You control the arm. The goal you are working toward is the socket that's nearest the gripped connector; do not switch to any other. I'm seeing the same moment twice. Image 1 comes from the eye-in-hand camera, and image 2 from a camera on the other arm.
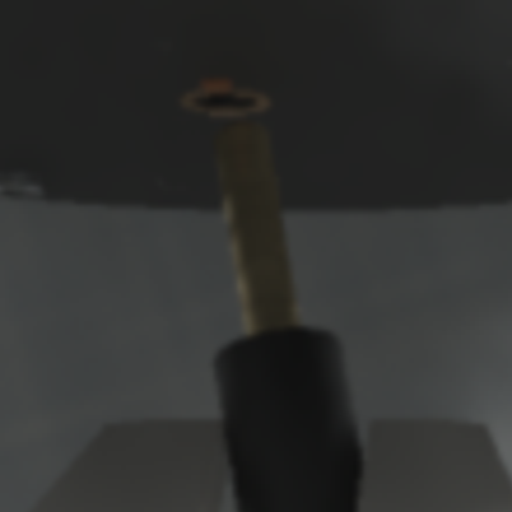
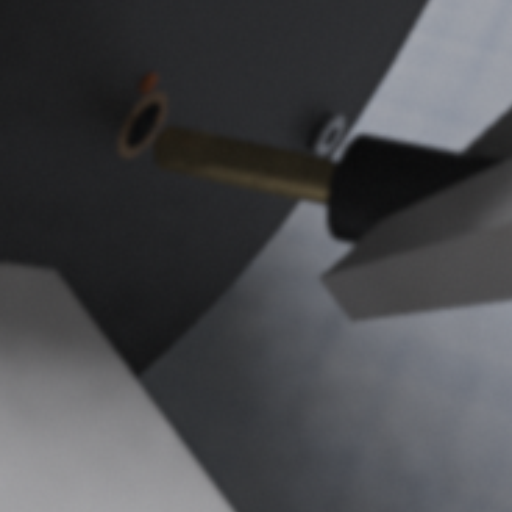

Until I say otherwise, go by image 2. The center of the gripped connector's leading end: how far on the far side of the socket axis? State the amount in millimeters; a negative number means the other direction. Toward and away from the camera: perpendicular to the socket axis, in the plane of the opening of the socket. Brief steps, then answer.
Image 2: tip at (161, 146), socket at (143, 124)
Image 1: tip at (239, 130), socket at (225, 101)
Let g be the gap along the axis, d the offset away from image 2's camera, and s the offset downward in image 2
s ≈ 0.8 mm
In image 2 it looks 2.3 mm out along the axis: 0.91 g + 0.42 d = 2.3
In image 1 it looks 1.0 mm across the axis (right is positive): 0.71 d - 0.7 s = 1.0
Solving: g = 1.5 mm, d = 2.2 mm
Answer: 2.2

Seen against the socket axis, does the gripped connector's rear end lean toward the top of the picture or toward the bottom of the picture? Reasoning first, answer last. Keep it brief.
Tip at (161, 146)
20 mm back along its center line: (374, 192)
If it were straight, that would be at (349, 260)
The difference has a component of 71.2 px toward the top of the picture
At about 12.37 px/mm, that's 71.2 / 12.37 = 5.8 mm
Its rear end leans asin(5.8 / 20) = 17° that way, so its tip points toward the bottom of the picture
Answer: Up

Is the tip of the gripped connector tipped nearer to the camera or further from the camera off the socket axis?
Further
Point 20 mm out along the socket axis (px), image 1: (227, 377)
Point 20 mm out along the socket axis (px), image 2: (332, 239)
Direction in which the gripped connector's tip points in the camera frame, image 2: [-0.77, -0.25, 0.59]
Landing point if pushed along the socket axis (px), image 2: (147, 137)
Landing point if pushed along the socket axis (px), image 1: (239, 109)
